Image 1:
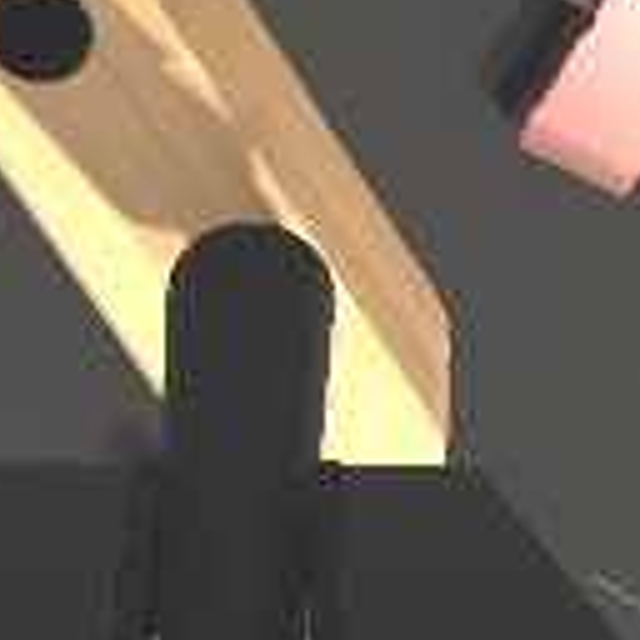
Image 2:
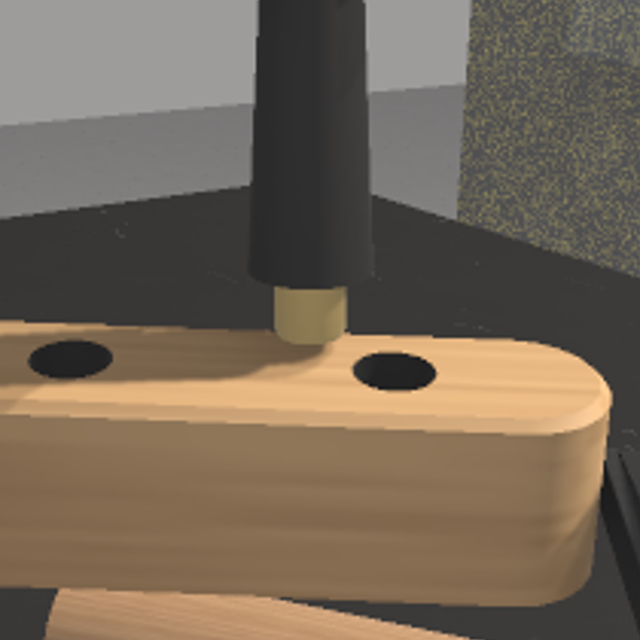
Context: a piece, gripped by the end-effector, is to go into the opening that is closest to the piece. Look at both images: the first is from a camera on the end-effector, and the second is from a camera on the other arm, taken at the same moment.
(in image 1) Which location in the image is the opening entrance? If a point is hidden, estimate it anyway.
(258, 354)
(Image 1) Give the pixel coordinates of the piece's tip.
(253, 256)
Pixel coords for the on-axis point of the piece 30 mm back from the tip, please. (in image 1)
(237, 530)
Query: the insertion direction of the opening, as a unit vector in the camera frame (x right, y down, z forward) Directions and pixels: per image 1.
[0.06, -0.43, 0.90]
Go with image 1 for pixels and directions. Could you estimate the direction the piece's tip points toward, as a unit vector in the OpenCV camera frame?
[0.00, -0.37, 0.93]
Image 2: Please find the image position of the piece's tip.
(309, 333)
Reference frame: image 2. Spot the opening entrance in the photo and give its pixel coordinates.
(394, 371)
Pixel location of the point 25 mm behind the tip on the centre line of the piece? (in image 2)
(311, 20)
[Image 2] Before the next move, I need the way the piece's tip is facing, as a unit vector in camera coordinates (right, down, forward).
[0.00, 0.96, 0.29]
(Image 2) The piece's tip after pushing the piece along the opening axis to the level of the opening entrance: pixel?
(309, 345)
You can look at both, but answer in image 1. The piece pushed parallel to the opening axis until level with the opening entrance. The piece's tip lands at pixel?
(254, 247)
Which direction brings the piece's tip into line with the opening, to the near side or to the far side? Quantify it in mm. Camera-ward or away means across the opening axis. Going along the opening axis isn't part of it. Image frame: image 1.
far side, 8 mm
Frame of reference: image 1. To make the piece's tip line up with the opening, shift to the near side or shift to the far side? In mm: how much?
far side, 8 mm
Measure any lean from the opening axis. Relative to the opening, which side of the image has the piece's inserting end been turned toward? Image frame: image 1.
Left
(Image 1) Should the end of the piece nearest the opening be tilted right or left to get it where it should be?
right
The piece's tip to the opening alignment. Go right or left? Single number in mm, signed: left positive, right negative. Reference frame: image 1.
-1
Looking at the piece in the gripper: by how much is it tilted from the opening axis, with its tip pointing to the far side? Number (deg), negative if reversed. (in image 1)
4
